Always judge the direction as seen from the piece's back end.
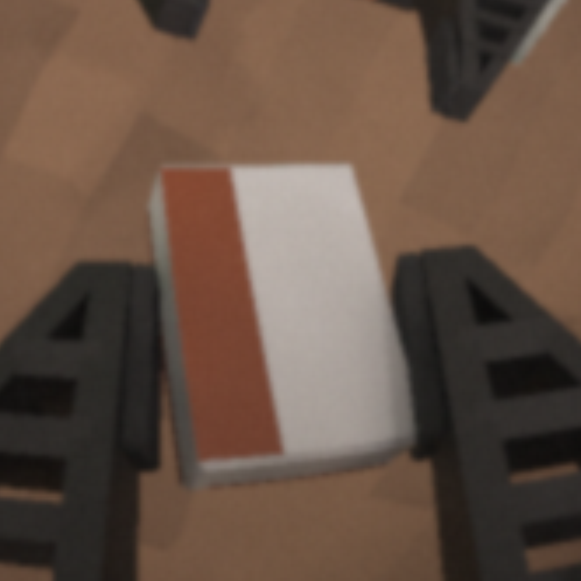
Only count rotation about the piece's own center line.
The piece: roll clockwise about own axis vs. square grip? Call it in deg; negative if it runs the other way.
15
